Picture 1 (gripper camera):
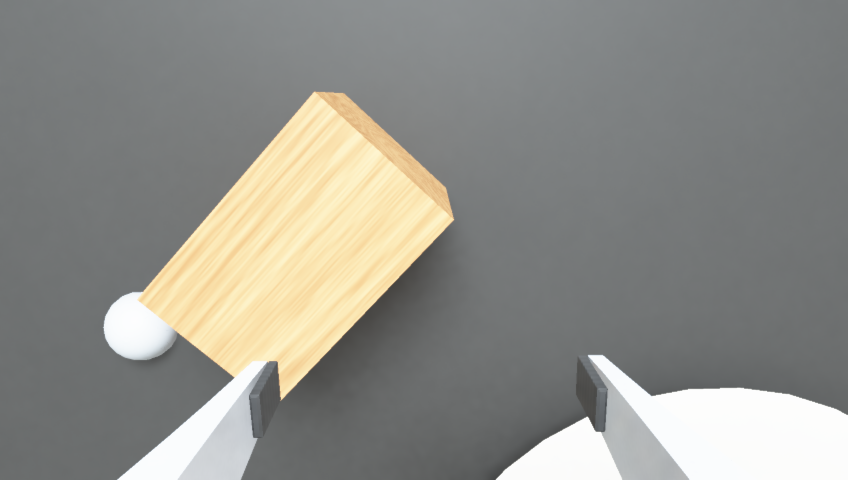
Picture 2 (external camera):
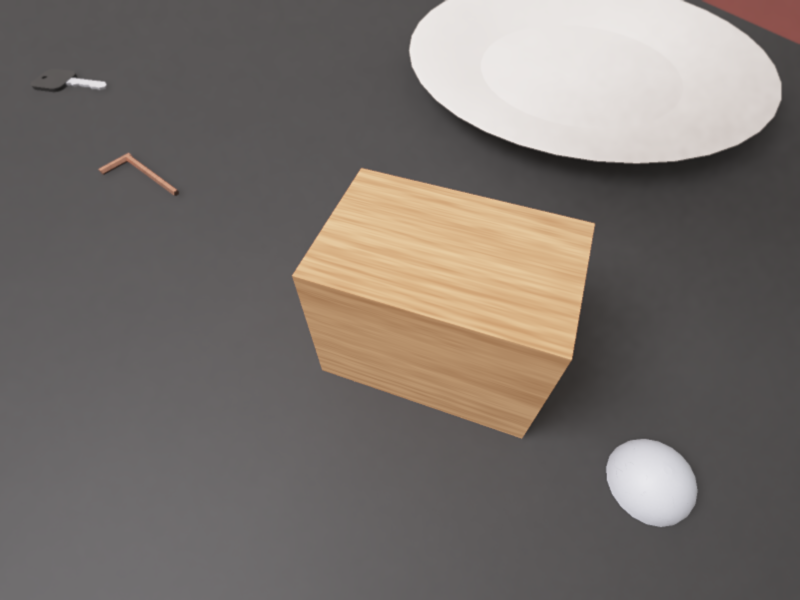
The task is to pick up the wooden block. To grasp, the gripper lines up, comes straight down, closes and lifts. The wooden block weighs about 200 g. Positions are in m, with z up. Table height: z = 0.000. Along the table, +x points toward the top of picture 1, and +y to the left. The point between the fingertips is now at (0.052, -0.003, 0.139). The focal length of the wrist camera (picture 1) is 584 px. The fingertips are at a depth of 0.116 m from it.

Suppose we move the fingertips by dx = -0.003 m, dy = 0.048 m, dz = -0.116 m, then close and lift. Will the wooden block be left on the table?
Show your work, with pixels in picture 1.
Open fingertips: (228, 248) and (379, 245)
Their height above the table: 0.023 m
Way in: a finger hits the wooden block at (374, 289).
Answer: Yes.
